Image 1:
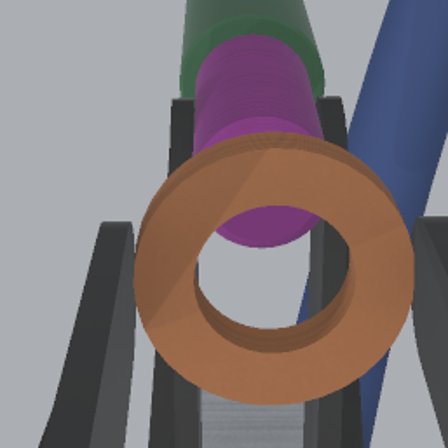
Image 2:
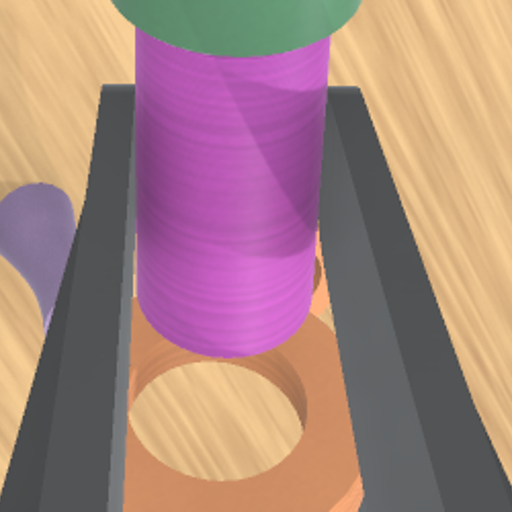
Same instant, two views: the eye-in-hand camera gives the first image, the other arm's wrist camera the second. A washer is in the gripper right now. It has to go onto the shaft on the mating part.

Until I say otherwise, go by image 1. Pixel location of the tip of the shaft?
(262, 189)
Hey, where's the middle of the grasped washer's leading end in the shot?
(271, 258)
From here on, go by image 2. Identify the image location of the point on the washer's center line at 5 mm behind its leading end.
(214, 431)
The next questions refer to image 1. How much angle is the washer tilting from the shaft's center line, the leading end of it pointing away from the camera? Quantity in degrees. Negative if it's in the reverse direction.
-0.7
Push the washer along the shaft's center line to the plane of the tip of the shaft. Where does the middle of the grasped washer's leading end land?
(268, 223)
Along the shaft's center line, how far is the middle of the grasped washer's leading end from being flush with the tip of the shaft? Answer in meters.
0.0098 m
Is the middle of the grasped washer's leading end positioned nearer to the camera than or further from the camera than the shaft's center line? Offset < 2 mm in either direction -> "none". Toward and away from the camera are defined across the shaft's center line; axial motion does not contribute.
Further
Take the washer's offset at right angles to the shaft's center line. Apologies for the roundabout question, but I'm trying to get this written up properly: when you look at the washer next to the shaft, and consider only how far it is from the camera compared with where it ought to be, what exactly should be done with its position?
Move it closer to the camera
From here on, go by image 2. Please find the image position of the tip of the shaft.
(223, 299)
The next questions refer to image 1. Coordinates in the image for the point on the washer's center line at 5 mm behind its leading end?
(274, 278)
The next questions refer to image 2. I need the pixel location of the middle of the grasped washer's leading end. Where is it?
(216, 399)
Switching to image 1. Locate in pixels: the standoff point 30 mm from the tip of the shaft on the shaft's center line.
(274, 306)
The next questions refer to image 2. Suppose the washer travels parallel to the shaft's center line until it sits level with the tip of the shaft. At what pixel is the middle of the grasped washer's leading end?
(218, 335)
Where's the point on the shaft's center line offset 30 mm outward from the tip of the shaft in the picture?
(217, 482)
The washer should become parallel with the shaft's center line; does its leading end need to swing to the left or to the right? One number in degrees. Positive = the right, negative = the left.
-1.3
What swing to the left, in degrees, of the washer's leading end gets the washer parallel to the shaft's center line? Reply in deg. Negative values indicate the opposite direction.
1.3
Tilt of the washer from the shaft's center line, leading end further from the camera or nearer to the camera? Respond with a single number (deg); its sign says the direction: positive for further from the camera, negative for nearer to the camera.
0.7
